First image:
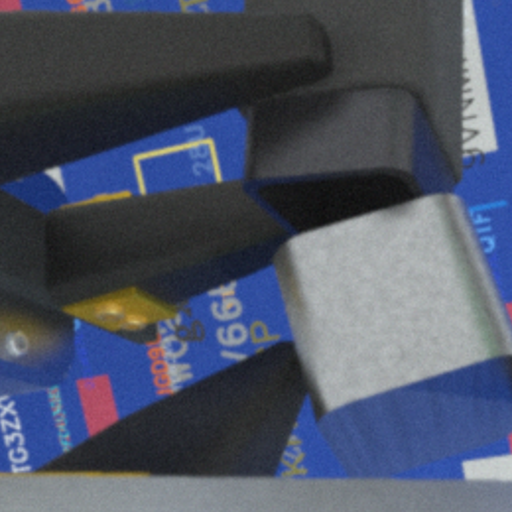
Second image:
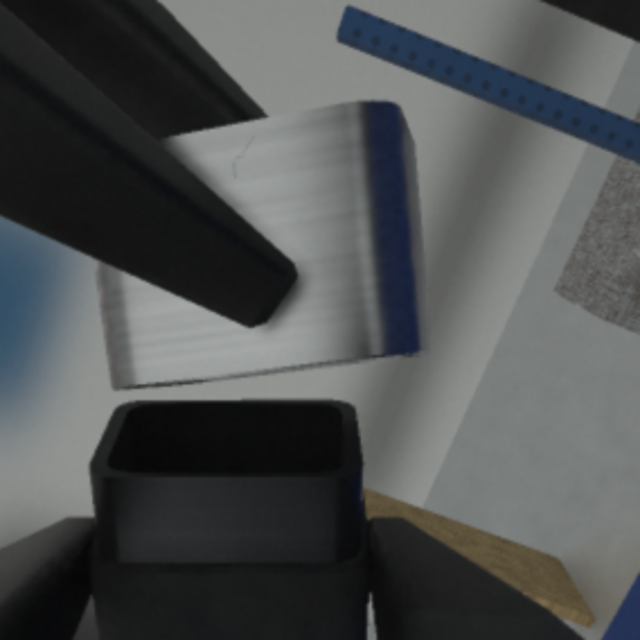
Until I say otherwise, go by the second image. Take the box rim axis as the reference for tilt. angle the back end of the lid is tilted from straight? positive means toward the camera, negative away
-20°

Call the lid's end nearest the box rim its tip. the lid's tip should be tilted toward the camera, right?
no

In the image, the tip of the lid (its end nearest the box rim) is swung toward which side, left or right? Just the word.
right

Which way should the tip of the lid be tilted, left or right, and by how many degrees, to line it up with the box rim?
Left, 5 degrees

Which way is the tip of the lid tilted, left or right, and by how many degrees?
Right, 5 degrees

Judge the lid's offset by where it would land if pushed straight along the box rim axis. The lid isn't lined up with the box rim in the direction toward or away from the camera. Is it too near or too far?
Too far

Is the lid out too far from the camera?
Yes

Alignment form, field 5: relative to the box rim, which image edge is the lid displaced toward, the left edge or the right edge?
Right edge
